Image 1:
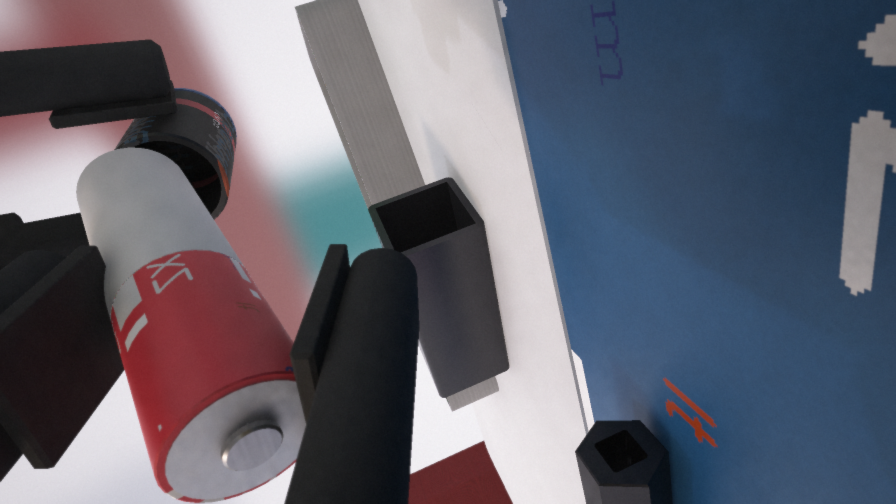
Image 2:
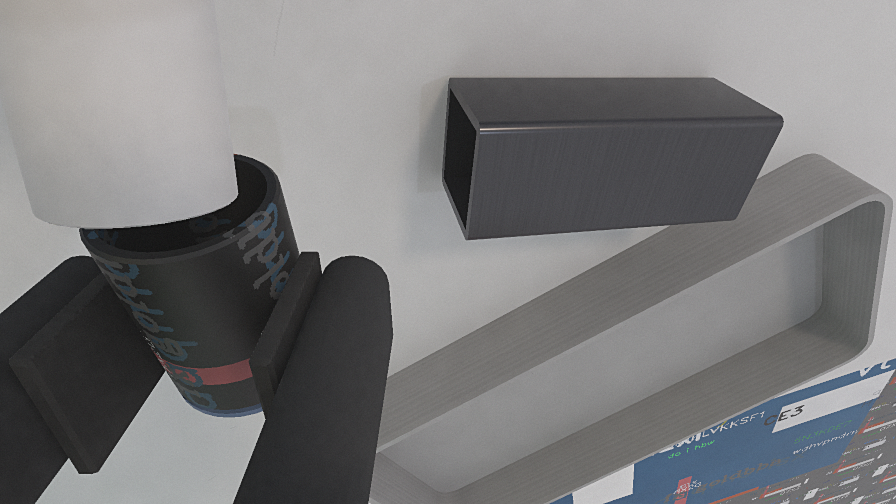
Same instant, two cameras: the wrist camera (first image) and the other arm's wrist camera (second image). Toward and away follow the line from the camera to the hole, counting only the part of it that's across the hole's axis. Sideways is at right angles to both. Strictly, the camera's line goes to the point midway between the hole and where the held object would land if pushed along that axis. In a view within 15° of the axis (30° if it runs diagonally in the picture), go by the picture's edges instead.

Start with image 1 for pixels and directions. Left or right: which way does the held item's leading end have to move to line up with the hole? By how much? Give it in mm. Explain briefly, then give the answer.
Leading end at (135, 192), hole at (169, 186)
Gap along the axis ≈ 3.3 mm
Pushed straight in, it lands at (139, 185)
Its miss has a component of 28.5 px left
Scale that way ≈ 5.91 px/mm
Offset = 28.5 / 5.91 = 4.8 mm
=> right, 4.8 mm
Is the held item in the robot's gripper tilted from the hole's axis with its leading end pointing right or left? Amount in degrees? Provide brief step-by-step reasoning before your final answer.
Leading end at (135, 192)
50 mm back along its center line: (211, 355)
If it were straight, that would be at (41, 393)
The difference has a component of 144.5 px right
At about 9.51 px/mm, that's 144.5 / 9.51 = 15.2 mm
Its rear end leans asin(15.2 / 50) = 18° that way, so its leading end points left
=> left, 18°
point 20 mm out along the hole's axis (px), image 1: (150, 238)
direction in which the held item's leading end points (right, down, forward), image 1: [-0.59, -0.49, 0.64]
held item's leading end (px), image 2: (144, 202)
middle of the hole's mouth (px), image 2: (183, 198)
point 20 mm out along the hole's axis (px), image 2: (104, 17)
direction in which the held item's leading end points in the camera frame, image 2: [-0.04, 0.93, 0.38]
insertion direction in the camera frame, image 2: [0.00, 0.74, 0.67]
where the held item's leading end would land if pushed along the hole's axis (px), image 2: (156, 226)
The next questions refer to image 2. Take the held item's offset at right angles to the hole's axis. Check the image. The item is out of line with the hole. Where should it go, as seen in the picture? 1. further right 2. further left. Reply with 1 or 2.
1
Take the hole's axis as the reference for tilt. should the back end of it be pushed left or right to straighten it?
left
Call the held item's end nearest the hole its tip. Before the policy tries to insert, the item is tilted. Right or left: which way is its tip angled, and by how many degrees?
Left, 13 degrees
